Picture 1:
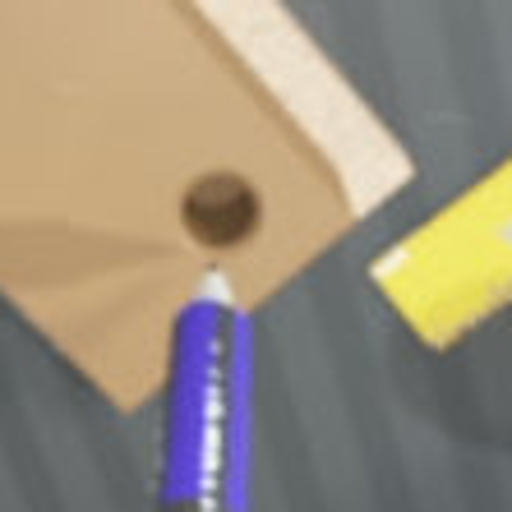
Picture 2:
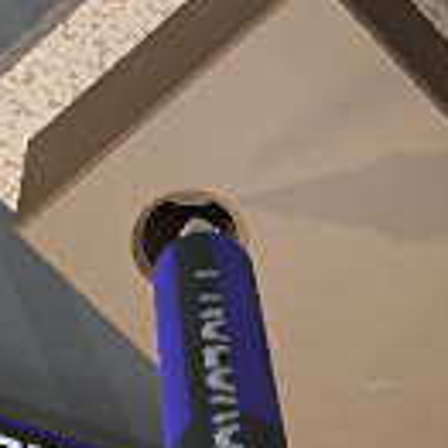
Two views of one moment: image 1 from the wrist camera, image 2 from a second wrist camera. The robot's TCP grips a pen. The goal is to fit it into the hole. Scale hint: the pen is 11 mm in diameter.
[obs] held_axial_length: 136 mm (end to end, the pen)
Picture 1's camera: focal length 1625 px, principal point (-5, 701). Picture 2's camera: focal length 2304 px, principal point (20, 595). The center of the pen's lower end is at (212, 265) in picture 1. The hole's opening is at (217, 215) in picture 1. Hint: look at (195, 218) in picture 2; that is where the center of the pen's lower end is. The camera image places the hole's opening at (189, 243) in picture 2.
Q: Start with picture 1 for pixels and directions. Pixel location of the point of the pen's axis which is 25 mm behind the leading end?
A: (207, 350)

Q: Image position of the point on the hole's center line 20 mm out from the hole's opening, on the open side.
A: (222, 261)

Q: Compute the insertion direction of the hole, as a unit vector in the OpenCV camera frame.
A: [0.08, -0.58, 0.81]

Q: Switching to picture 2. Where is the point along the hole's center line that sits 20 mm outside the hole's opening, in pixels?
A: (186, 325)

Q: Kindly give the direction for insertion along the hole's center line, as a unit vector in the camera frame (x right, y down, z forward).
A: [0.08, -0.58, 0.81]

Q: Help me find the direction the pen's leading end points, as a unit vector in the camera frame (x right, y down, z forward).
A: [0.02, -0.47, 0.88]

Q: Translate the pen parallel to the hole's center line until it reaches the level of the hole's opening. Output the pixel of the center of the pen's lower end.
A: (196, 197)

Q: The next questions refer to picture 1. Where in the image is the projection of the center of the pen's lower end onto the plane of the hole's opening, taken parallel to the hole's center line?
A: (211, 252)

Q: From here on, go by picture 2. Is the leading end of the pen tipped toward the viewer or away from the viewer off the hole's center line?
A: Away

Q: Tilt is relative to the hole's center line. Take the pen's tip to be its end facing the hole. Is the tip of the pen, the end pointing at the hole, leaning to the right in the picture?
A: No

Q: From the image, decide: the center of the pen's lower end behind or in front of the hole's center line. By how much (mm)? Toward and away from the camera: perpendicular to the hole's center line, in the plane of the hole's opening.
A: 6 mm in front

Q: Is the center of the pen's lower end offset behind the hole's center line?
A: No
